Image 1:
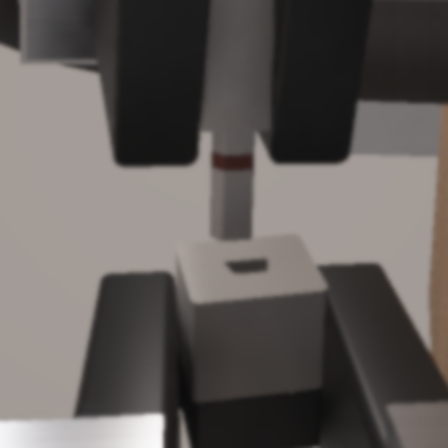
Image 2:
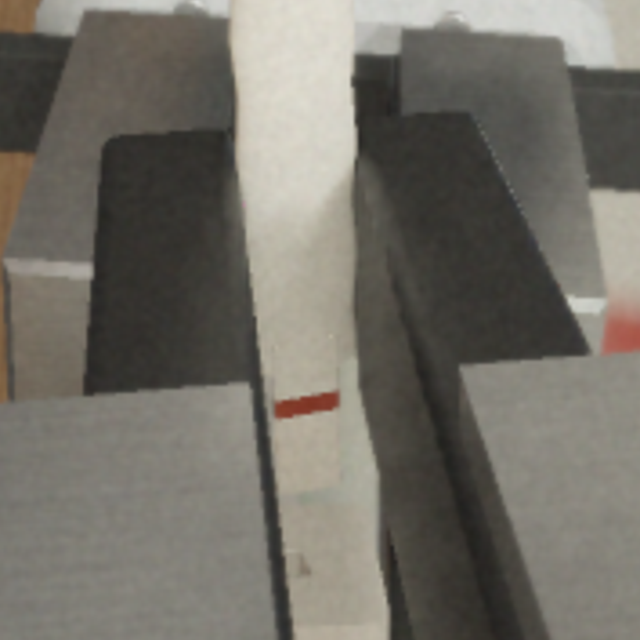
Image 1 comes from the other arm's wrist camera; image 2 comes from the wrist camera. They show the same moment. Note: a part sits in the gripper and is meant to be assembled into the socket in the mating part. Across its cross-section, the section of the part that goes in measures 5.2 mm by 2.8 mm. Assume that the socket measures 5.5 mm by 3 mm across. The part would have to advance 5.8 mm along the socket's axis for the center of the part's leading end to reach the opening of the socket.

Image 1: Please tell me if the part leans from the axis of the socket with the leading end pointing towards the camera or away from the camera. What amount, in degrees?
12° towards
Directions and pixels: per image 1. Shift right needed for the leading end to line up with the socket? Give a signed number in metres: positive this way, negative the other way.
0.002
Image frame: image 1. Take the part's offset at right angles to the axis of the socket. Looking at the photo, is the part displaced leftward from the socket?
Yes
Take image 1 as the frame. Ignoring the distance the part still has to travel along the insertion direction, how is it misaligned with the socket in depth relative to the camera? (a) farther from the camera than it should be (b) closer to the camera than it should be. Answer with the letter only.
b
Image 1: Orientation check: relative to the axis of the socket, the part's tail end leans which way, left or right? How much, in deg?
1° right
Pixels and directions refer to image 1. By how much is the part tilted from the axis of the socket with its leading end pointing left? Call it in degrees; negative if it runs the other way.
1
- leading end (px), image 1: [233, 237]
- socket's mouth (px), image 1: [248, 266]
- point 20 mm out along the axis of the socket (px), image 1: [250, 117]
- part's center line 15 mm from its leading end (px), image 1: [236, 113]
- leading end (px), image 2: [306, 477]
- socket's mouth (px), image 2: [275, 563]
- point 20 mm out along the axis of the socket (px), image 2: [280, 343]
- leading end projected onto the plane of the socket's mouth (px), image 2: [304, 538]
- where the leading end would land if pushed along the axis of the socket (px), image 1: [232, 280]
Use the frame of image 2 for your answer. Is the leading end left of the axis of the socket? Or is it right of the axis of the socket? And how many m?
0.002 m right
